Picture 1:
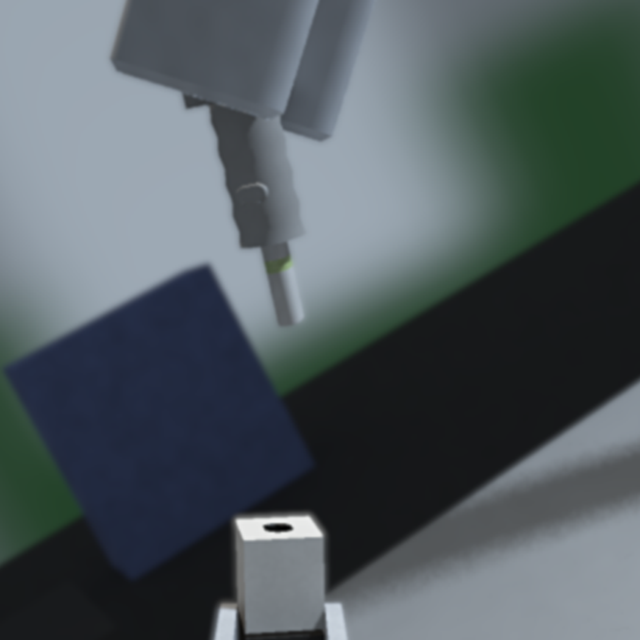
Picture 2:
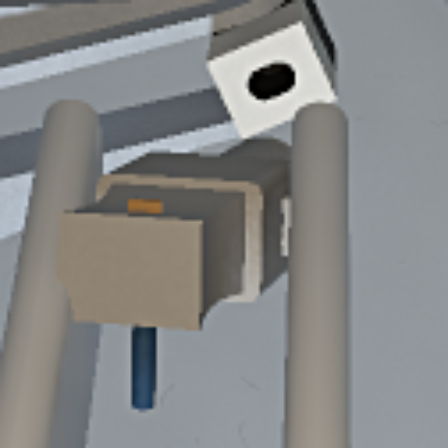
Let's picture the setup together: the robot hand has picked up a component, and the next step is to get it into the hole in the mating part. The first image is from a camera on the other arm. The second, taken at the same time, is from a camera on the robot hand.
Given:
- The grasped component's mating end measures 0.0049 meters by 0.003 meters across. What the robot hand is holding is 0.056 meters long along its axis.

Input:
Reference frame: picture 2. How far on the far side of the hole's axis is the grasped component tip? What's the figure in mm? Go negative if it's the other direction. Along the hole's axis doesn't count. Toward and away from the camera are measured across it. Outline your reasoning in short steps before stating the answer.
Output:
Picture 2: tip at (288, 164), hole at (271, 81)
Picture 1: tip at (291, 322), hole at (278, 527)
Let g be the gap along the axis, d the offset away from picture 2's camera, and s the offset to the right in picture 2
s ≈ 2.5 mm
In picture 2 it looks 8.3 mm out along the axis: 0.26 g + 0.96 d - 0.02 s = 8.3
In picture 1 it looks 26.2 mm out along the axis: 0.97 g - 0.08 d + 0.21 s = 26.2
Solving: g = 26.6 mm, d = 1.5 mm
=> 1.5

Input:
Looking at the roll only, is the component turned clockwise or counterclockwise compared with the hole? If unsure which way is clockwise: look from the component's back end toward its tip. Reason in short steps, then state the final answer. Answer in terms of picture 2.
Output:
Across its tip, its midline runs from (287, 178) to (288, 149)
Matched to the hole, that would run from (293, 177) to (282, 150)
So it's rolled about 24° clockwise
=> Clockwise

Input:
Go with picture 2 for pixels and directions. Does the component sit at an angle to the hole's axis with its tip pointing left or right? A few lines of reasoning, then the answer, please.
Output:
Tip at (288, 164)
50 mm back along its center line: (151, 255)
If it were straight, that would be at (277, 349)
The difference has a component of 132.7 px left
At about 12.37 px/mm, that's 132.7 / 12.37 = 10.7 mm
Its back end leans asin(10.7 / 50) = 12° that way, so its tip points right
=> Right

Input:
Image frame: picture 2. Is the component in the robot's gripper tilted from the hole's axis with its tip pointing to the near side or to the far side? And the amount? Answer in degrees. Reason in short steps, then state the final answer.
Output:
Tip at (288, 164)
50 mm back along its center line: (151, 255)
If it were straight, that would be at (277, 349)
The difference has a component of 77.4 px to the near side
At about 11.55 px/mm, that's 77.4 / 11.55 = 6.7 mm
Its back end leans asin(6.7 / 50) = 8° that way, so its tip points to the far side
=> Far side, 8 deg

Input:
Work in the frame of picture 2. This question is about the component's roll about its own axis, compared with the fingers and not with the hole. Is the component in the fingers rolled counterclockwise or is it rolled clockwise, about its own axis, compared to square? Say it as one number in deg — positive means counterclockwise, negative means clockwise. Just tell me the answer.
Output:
-1

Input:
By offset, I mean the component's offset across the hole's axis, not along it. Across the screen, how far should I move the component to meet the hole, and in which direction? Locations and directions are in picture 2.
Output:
2.5 mm to the left

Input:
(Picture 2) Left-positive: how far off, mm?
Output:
-2.5 mm
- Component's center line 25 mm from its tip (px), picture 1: (248, 128)
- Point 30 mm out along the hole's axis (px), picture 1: (273, 295)
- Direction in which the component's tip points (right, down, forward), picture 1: [0.22, 0.95, 0.24]
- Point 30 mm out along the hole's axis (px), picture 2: (264, 159)
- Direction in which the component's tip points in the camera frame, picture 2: [0.23, -0.15, 0.96]
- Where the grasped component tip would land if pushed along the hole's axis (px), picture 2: (292, 94)
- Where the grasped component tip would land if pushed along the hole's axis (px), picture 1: (294, 524)
